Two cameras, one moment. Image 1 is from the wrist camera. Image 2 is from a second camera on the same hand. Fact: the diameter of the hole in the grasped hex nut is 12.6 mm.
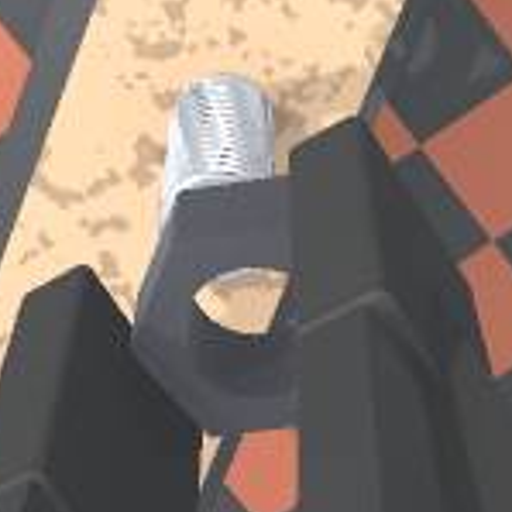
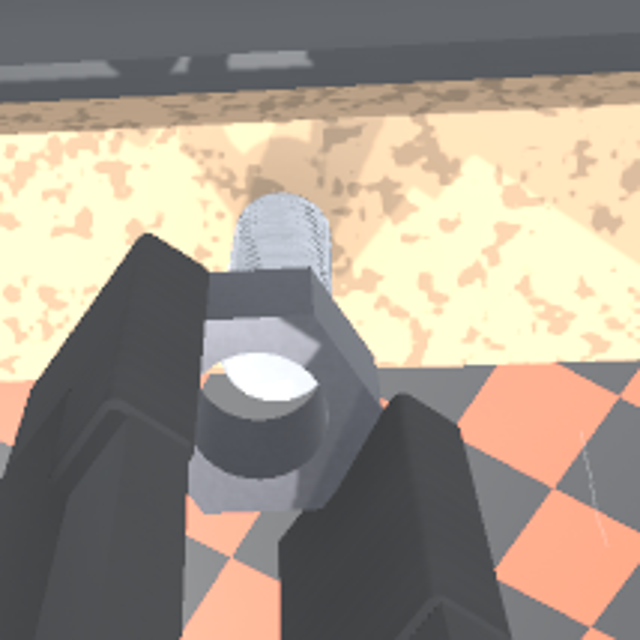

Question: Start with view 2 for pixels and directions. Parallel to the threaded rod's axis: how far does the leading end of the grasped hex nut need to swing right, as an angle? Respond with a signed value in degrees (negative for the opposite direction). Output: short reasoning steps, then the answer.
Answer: Leading end at (258,361)
10 mm back along its center line: (257,415)
If it were straight, that would be at (253,416)
The difference has a component of 3.9 px right
At about 11.27 px/mm, that's 3.9 / 11.27 = 0.3 mm
Its back end leans asin(0.3 / 10) = 2° that way, so its leading end points left
=> 2
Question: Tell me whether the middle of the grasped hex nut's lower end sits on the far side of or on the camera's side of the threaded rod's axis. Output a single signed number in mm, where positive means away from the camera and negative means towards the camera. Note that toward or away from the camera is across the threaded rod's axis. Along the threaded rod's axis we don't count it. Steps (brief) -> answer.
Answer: View 2: leading end at (258,361), threaded rod at (275,352)
View 1: leading end at (256,273), threaded rod at (215,229)
Let g be the gap along the axis, d the offset away from view 2's camera, and s the offset to the right in view 2
s ≈ -1.6 mm
In view 2 it looks 0.9 mm out along the axis: 0.48 g + 0.88 d + 0.01 s = 0.9
In view 1 it looks 3.8 mm out along the axis: 0.43 g - 0.37 d + 0.82 s = 3.8
Solving: g = 8.7 mm, d = -3.7 mm
=> -3.7
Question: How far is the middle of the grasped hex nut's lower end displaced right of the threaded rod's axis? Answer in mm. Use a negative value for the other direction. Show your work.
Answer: Leading end at (258,361), threaded rod at (275,352)
Gap along the axis ≈ 8.7 mm
Pushed straight on, it lands at (261,319)
Its miss has a component of 15.9 px left
Scale that way ≈ 9.85 px/mm
Offset = 15.9 / 9.85 = 1.6 mm
=> -1.6
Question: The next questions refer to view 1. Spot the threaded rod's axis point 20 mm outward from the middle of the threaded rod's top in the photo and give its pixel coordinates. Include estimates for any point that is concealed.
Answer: (209,333)
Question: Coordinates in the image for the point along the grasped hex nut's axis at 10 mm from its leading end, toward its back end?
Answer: (255,332)
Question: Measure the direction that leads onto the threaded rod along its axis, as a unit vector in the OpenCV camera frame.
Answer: [0.02, -0.23, 0.97]
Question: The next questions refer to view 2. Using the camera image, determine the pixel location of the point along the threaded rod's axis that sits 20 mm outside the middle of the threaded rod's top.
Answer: (268,462)
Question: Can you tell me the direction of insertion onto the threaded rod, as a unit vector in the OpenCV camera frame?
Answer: [0.07, -0.28, 0.96]
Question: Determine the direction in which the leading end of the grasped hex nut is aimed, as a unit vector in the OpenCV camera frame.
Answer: [0.03, -0.27, 0.96]
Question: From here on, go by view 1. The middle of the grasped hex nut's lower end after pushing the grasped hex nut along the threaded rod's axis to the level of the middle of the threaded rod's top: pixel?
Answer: (256,232)
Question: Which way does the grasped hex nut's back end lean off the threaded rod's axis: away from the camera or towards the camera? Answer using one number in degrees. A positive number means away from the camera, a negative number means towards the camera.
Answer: 2
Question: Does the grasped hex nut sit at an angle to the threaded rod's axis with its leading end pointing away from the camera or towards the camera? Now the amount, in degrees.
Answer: 2° towards
